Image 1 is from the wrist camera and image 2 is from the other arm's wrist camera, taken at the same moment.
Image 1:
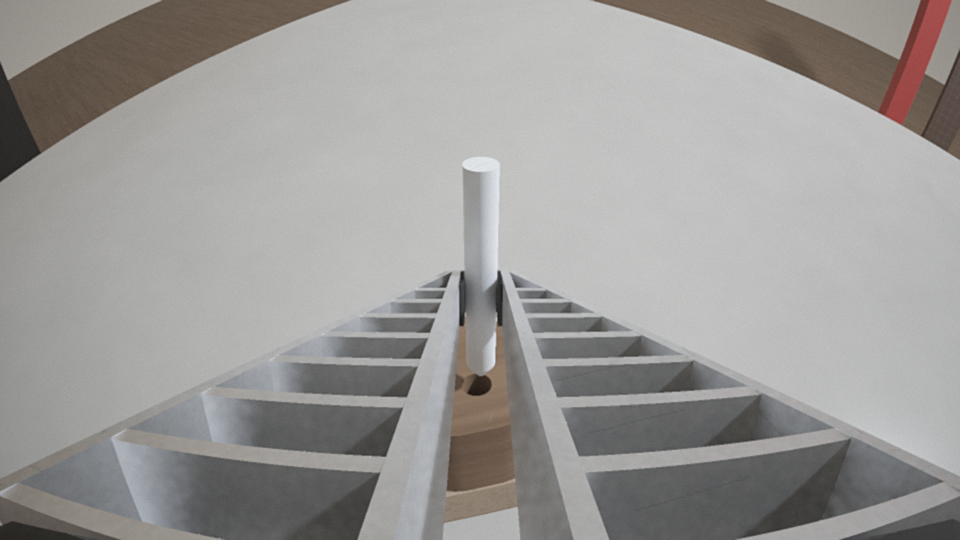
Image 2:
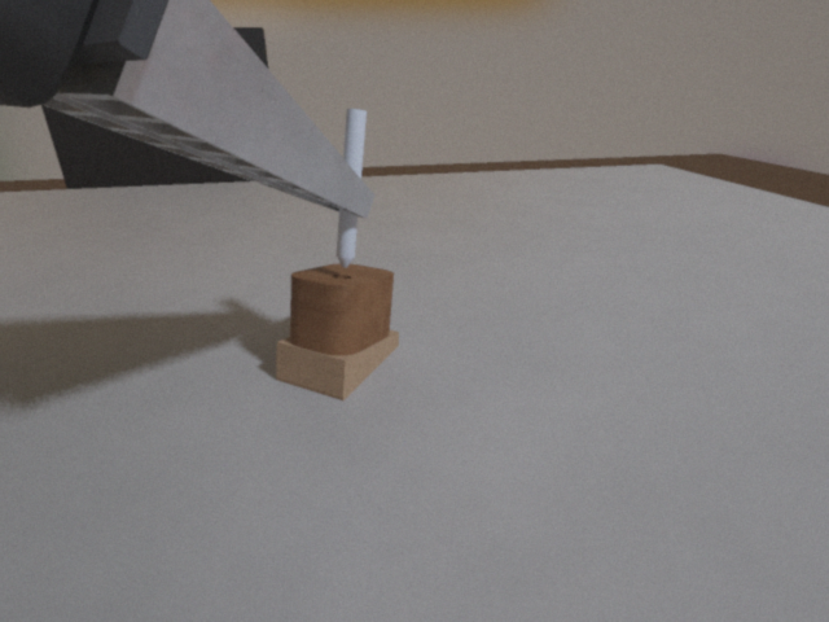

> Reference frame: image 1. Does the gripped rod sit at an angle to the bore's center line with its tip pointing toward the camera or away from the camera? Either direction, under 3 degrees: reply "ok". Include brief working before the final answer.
If it were straight, the gripped rod would be seen about 43° from end-on
It's seen about 43° from end-on
Its back end leans 43 - 43 = 0°
Answer: ok

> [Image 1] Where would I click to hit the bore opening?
[476, 384]

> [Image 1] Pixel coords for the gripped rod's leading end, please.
[480, 373]

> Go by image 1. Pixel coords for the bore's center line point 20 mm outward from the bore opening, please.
[474, 340]

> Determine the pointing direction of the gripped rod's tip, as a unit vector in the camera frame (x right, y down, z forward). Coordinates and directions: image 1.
[0.00, 0.82, 0.58]

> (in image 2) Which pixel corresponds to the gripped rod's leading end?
[344, 266]

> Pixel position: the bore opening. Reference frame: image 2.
[341, 276]

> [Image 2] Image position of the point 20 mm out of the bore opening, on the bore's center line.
[343, 235]

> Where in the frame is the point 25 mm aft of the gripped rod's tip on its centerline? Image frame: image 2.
[348, 215]

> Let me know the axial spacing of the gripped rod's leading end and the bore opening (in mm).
5.1

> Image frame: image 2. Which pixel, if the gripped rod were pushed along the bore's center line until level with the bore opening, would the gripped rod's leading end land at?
[343, 277]

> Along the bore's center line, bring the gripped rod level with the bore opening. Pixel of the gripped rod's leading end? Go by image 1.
[481, 384]
